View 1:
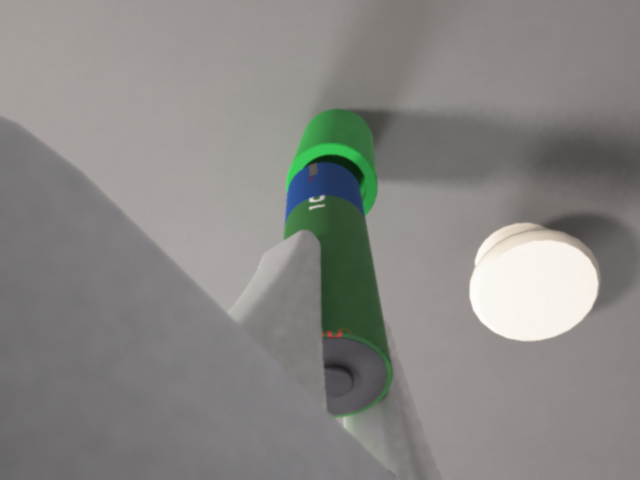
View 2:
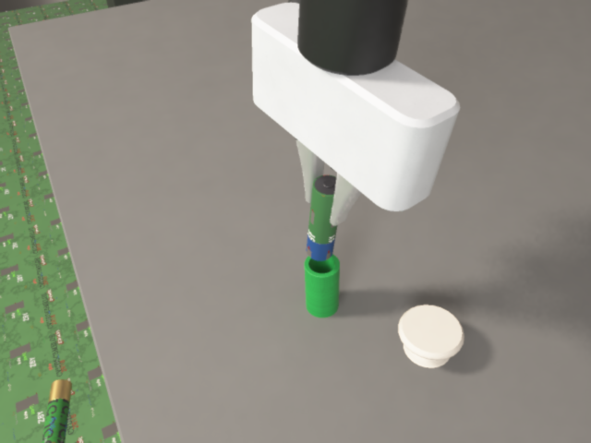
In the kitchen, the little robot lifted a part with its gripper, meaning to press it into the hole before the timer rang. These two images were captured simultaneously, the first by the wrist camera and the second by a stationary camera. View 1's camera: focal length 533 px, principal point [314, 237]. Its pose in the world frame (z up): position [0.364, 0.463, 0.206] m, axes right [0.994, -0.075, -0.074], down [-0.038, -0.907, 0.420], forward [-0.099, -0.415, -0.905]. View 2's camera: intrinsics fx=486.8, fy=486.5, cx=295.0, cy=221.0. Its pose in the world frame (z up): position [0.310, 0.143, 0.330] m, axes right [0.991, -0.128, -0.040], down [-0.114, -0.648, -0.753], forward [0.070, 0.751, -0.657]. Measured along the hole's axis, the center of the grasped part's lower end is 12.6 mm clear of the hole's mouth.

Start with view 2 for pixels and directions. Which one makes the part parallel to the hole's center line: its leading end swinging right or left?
right
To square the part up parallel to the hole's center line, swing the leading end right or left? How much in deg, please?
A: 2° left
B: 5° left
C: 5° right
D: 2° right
C
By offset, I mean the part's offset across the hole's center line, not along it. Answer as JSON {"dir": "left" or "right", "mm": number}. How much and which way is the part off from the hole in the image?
{"dir": "left", "mm": 1.8}
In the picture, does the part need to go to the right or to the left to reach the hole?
It needs to go to the right.
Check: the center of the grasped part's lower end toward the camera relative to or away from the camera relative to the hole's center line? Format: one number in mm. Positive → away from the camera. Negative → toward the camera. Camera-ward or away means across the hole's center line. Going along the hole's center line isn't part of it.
1.9
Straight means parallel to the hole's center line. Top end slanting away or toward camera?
toward
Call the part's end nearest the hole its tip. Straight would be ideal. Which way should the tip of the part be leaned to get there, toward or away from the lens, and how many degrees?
Toward the lens, 6°
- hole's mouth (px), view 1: [331, 188]
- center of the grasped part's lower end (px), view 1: [323, 195]
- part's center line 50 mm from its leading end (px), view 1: [329, 306]
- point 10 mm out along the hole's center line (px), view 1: [329, 199]
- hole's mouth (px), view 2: [322, 263]
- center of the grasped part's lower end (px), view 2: [319, 250]
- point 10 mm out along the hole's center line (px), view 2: [322, 254]
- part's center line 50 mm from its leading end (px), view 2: [325, 205]
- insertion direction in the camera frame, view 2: [0.04, 0.75, 0.66]
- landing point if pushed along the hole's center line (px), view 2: [319, 261]
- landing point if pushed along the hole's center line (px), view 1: [326, 181]
